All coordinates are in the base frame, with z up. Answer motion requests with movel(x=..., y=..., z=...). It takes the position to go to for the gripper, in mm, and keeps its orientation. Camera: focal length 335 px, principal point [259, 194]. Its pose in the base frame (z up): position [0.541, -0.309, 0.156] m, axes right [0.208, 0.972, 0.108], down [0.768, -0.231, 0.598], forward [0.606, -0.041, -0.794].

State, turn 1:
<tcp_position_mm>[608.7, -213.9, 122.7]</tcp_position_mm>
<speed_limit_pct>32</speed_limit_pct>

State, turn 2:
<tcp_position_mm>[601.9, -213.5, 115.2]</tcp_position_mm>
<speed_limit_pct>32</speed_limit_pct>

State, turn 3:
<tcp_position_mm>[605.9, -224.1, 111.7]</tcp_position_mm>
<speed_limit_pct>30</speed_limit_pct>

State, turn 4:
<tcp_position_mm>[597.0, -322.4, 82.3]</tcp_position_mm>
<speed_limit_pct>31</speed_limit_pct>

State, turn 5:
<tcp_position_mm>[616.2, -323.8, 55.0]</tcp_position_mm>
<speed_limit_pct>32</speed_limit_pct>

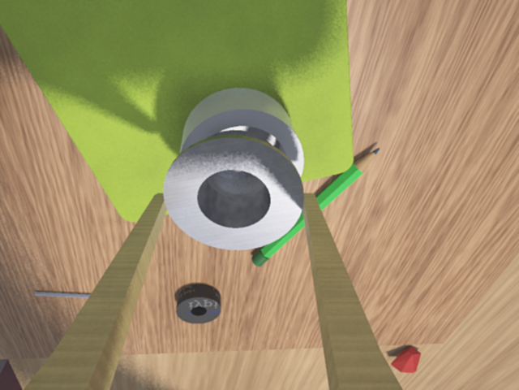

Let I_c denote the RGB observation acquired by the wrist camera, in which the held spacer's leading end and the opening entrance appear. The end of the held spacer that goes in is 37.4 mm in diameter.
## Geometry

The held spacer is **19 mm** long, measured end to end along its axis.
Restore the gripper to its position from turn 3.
movel(x=605.9, y=-224.1, z=111.7)

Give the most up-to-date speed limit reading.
32%
